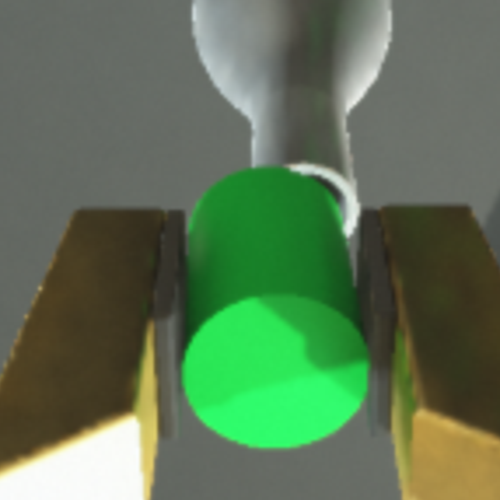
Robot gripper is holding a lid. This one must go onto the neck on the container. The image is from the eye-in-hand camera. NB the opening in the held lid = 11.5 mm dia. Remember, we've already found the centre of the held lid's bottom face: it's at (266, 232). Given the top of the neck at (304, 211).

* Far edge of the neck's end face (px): (306, 256)
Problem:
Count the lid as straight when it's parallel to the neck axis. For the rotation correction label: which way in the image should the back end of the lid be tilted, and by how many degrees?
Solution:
Left, 2°
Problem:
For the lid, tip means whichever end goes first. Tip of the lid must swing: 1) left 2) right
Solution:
2
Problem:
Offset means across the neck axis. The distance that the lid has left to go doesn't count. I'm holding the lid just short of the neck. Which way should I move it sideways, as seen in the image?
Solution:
Right.
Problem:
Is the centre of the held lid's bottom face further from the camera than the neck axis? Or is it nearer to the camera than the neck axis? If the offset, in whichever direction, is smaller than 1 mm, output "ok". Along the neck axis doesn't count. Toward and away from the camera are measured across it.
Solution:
Nearer
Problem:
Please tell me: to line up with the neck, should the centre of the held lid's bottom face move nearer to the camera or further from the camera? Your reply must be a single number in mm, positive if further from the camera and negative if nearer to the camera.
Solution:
2.5
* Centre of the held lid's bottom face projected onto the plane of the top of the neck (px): (265, 190)
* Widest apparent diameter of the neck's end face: 106 px
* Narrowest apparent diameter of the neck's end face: 92 px
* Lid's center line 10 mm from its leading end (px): (271, 298)
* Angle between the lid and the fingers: 2°
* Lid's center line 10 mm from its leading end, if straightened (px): (266, 298)
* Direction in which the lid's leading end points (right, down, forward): [-0.03, -0.36, 0.93]
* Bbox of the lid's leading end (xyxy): [189, 164, 342, 296]
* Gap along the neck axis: 7.5 mm
